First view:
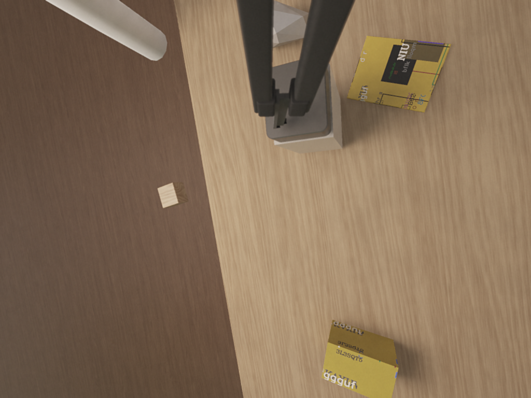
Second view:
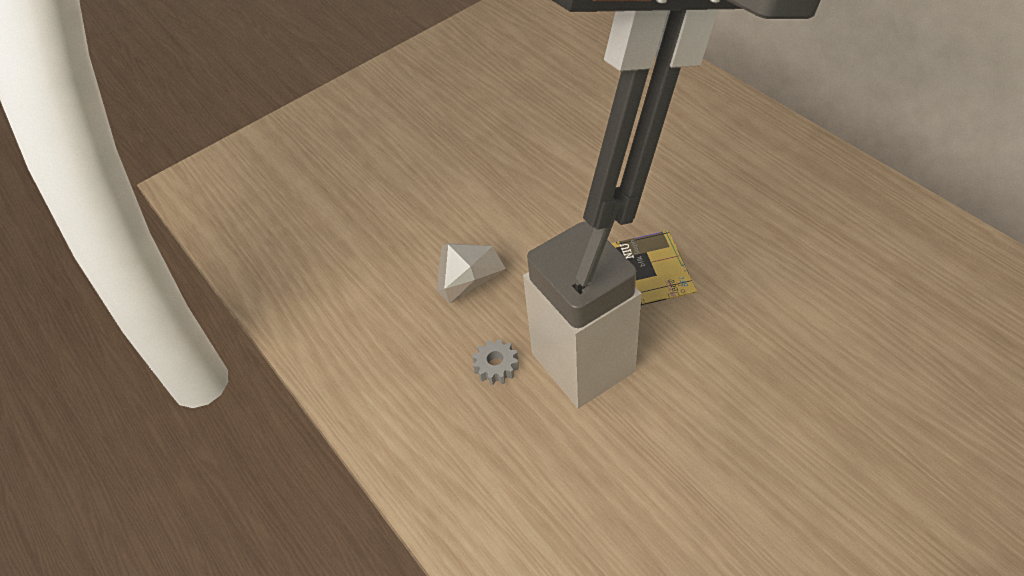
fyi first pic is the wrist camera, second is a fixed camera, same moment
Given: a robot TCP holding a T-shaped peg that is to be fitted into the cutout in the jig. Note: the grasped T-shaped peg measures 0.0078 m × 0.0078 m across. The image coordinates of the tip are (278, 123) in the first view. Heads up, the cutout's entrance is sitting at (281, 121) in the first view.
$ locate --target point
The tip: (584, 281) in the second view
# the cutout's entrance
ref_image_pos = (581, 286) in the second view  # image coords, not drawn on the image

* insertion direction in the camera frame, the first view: [0.37, -0.10, 0.92]
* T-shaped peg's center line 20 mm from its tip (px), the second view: (593, 256)
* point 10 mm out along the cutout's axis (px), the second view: (581, 276)
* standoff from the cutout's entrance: 8 mm
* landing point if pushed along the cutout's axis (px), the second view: (584, 289)
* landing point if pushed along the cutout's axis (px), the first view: (281, 125)

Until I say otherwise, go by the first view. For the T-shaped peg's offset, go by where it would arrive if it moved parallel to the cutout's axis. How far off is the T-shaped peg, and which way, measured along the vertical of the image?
3 mm toward the bottom

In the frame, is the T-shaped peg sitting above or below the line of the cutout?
Below

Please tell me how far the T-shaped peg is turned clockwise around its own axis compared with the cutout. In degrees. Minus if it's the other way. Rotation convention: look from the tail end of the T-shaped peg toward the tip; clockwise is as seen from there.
+4

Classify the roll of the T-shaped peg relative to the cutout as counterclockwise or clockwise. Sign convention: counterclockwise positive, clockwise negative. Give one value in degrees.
-4

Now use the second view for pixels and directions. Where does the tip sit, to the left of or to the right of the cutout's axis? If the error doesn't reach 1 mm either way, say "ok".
right

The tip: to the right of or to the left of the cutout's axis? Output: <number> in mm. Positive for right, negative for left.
+2

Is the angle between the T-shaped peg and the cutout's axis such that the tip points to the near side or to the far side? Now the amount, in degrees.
12° to the near side
